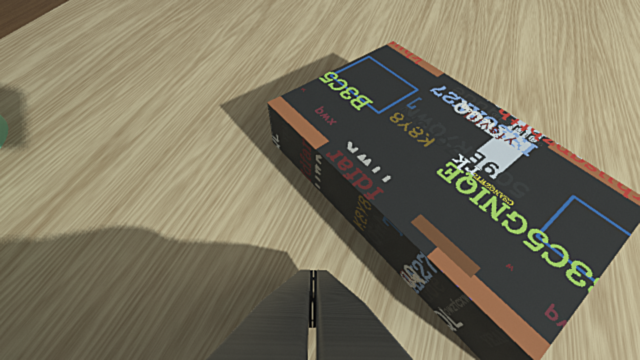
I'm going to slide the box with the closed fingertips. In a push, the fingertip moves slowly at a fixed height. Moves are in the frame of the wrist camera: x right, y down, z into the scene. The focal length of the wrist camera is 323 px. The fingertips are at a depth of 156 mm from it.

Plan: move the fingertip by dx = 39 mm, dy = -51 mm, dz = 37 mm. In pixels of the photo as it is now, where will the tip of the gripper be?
(379, 180)

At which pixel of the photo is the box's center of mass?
(431, 167)

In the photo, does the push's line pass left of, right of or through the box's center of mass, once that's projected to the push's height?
Left of it

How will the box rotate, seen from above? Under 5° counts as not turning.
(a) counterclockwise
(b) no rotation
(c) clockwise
c
